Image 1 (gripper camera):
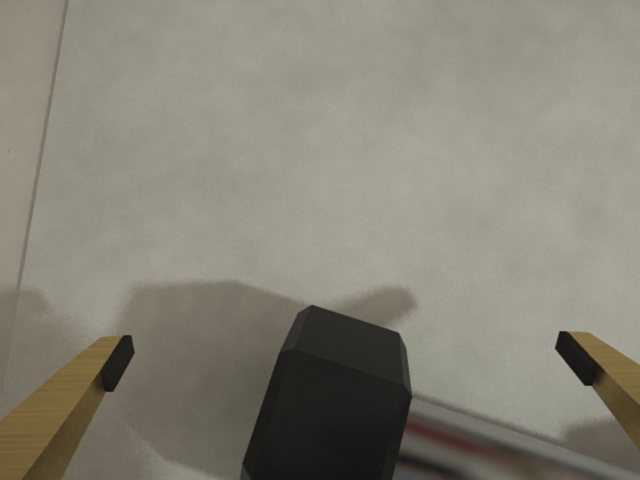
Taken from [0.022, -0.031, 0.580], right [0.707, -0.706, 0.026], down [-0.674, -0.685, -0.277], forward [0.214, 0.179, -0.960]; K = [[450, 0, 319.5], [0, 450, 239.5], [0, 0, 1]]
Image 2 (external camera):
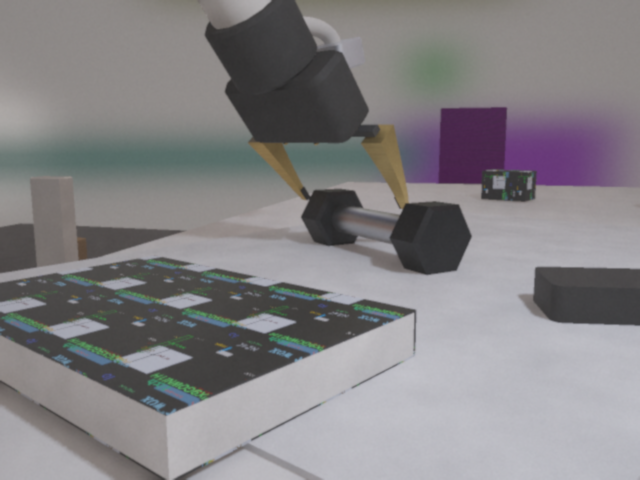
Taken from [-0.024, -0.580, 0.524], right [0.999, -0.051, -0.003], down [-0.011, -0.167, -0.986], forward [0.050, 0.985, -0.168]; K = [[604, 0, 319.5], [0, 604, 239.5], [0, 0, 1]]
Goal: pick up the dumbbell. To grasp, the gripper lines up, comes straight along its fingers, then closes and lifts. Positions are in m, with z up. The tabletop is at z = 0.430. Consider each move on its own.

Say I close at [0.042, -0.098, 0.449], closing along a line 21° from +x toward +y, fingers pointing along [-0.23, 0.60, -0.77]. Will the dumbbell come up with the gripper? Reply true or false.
true

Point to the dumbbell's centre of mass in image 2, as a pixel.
[377, 225]

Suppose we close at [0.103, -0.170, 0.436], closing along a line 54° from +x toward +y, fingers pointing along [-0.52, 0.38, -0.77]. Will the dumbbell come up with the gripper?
No

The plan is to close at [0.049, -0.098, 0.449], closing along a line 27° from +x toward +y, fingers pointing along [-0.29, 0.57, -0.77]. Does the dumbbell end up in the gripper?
Yes.

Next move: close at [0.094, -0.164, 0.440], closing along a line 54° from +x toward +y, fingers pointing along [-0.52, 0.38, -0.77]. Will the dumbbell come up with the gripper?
No

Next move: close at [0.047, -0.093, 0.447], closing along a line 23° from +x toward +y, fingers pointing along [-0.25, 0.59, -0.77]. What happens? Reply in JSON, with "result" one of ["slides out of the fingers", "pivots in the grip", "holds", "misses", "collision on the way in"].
{"result": "holds"}

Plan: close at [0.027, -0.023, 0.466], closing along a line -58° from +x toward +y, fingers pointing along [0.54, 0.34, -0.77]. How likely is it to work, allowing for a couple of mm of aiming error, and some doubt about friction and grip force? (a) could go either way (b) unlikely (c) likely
a

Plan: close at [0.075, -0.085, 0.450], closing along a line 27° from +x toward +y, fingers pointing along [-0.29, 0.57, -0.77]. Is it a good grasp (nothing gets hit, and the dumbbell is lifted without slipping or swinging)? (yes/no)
yes

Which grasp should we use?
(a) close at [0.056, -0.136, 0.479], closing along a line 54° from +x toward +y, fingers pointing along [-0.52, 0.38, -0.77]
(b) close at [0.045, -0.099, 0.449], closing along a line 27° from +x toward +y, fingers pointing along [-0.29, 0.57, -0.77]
(b)

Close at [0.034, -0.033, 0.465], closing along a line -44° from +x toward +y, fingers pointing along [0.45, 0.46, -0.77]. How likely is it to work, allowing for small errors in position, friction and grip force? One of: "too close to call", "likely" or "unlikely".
unlikely
